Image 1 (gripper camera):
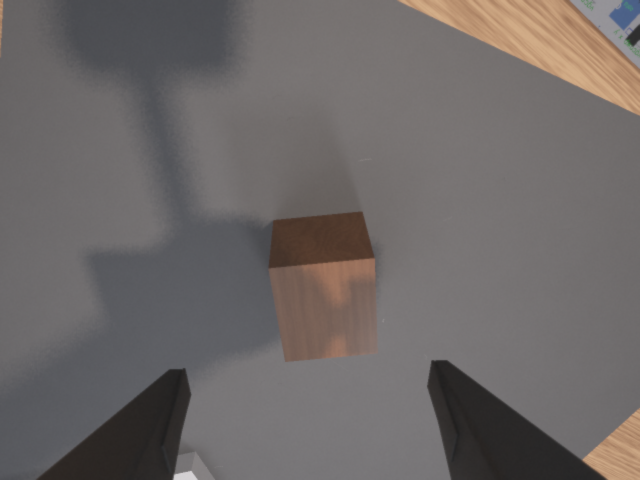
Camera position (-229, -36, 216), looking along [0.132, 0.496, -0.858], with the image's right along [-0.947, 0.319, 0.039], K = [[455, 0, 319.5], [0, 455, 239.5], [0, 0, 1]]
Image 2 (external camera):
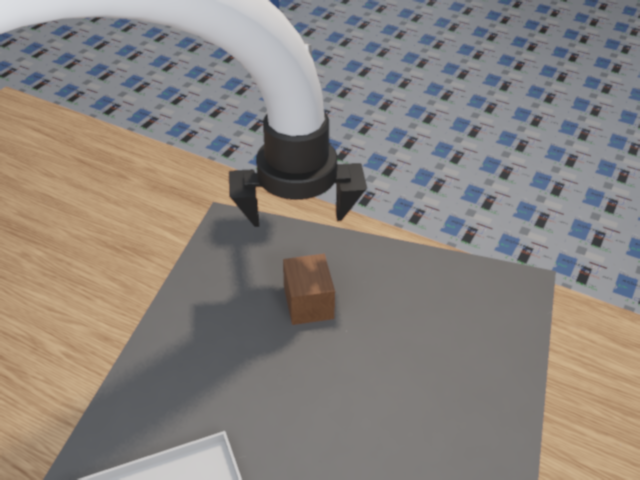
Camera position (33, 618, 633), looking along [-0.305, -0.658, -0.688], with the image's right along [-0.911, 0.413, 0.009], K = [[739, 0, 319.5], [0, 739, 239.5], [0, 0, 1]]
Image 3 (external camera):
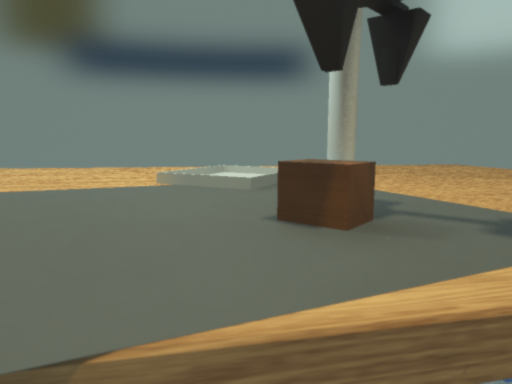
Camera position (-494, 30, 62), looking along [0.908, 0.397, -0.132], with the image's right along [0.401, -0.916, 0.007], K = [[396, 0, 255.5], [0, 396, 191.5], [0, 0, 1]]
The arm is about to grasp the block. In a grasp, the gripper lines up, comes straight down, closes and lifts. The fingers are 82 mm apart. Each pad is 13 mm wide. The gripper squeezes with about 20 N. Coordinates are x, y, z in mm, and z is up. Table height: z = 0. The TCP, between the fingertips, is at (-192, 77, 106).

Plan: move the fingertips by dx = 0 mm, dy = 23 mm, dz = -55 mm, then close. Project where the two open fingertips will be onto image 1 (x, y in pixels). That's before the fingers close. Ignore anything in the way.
(235, 322) and (410, 316)

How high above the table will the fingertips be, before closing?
52 mm

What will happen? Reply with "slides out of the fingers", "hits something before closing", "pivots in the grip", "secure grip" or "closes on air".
closes on air
